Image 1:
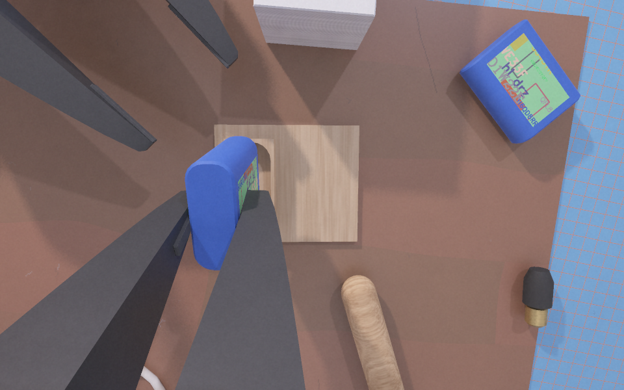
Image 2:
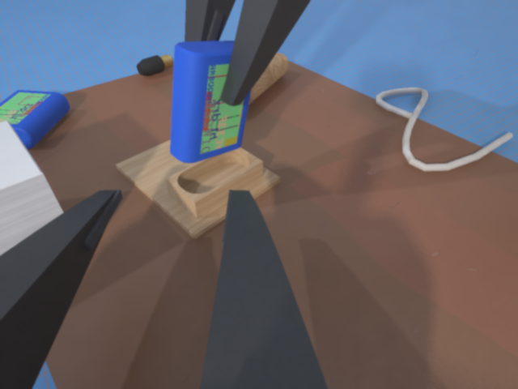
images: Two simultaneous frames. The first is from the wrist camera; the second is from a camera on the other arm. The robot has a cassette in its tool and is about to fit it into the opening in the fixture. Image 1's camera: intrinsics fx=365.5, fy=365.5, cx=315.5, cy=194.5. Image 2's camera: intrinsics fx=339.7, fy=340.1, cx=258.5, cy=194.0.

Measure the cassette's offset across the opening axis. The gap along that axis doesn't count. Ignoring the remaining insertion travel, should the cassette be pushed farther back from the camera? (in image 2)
Yes.
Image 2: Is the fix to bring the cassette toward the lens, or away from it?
Away from the lens, 5 mm.
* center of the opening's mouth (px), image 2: (216, 169)
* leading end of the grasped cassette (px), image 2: (207, 148)
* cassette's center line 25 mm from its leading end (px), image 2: (212, 106)
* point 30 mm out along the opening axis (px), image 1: (240, 192)
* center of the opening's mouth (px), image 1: (249, 186)
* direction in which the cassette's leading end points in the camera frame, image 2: [-0.19, 0.79, 0.58]
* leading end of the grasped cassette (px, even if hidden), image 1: (241, 178)
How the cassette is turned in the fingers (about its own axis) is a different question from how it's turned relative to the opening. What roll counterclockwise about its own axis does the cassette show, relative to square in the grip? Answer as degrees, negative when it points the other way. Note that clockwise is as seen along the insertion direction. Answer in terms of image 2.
0
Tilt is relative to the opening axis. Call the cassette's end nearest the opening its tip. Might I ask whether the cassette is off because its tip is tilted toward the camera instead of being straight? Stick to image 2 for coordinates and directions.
Yes
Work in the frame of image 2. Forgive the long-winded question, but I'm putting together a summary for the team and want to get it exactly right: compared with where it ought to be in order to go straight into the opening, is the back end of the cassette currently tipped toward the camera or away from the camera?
Away
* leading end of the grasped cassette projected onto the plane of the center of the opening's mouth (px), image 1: (247, 176)
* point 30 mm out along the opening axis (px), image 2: (212, 127)
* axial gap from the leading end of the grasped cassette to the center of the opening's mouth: 19 mm
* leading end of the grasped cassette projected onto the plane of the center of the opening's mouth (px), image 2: (209, 175)
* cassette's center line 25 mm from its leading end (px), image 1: (230, 194)
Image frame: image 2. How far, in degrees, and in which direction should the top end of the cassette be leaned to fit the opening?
10° to the left
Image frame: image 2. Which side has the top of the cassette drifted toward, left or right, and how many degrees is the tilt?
Right, 10°
